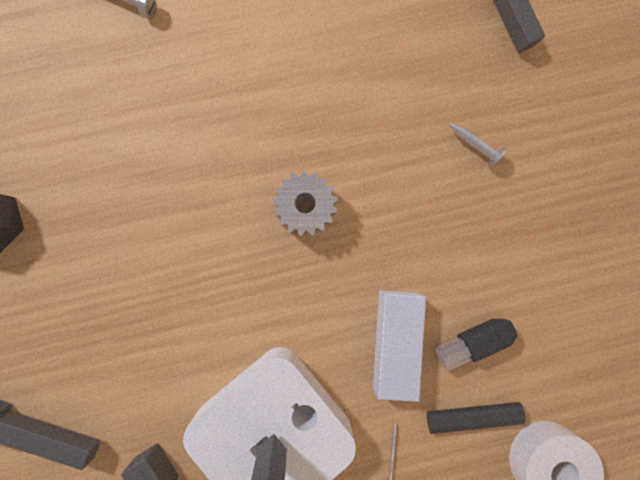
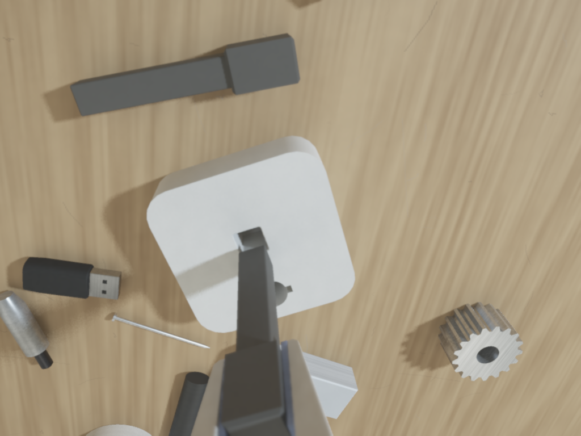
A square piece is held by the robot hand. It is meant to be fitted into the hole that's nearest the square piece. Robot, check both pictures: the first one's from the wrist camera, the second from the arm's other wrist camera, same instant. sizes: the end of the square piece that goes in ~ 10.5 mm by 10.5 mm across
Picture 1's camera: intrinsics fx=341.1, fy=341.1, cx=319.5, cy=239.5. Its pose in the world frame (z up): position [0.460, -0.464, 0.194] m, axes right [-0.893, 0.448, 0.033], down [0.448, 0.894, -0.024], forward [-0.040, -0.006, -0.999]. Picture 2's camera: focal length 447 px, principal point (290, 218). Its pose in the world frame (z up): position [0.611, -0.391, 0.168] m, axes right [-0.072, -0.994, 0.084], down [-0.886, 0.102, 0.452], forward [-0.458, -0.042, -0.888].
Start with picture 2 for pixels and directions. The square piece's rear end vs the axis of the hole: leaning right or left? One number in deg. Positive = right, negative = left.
0

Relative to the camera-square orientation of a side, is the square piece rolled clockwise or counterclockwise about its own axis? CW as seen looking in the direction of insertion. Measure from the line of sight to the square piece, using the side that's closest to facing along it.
Counterclockwise

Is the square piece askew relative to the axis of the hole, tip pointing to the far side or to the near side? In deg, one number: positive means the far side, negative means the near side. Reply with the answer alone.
-2

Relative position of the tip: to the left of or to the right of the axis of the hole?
Right

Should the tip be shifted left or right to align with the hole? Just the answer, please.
Left

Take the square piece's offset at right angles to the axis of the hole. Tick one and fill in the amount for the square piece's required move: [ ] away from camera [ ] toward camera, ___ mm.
Toward camera, 5.3 mm

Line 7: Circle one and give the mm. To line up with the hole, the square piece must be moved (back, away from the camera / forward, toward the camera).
Forward, toward the camera, 5.3 mm
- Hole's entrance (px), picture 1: (264, 451)
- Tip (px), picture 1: (272, 448)
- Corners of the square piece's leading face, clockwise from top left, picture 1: (257, 447), (274, 432), (287, 449), (270, 463)
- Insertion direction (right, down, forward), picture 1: [-0.03, 0.02, 1.00]
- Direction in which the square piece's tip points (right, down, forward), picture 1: [-0.06, 0.04, 1.00]
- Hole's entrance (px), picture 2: (250, 242)
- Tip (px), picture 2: (256, 259)
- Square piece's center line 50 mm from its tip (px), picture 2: (259, 357)
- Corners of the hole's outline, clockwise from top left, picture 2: (232, 235), (260, 226), (268, 250), (242, 258)
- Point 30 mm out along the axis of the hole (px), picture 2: (251, 289)
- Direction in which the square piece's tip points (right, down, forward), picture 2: [-0.08, -0.48, 0.87]
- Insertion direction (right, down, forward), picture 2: [-0.08, -0.45, 0.89]
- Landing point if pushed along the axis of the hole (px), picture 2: (255, 254)
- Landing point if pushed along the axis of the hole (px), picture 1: (273, 444)

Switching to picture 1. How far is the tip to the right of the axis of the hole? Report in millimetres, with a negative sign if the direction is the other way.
3.5
